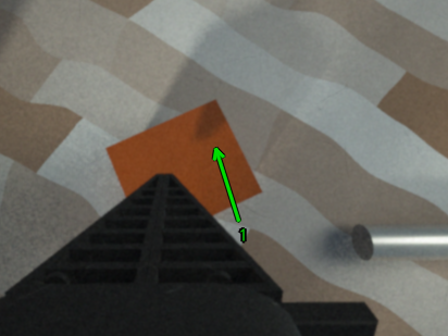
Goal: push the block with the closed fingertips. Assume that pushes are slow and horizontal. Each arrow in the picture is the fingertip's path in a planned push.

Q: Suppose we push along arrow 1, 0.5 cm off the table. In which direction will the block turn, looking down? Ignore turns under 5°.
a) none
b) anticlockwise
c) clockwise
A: b
